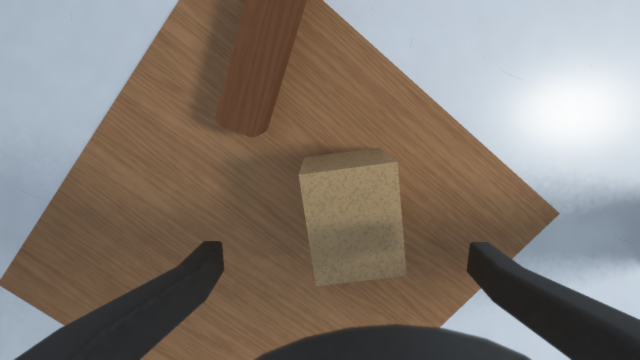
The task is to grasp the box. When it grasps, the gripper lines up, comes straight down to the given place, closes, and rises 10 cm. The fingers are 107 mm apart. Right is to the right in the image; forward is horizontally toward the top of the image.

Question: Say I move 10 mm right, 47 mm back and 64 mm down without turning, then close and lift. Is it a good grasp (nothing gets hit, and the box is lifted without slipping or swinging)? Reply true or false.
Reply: false
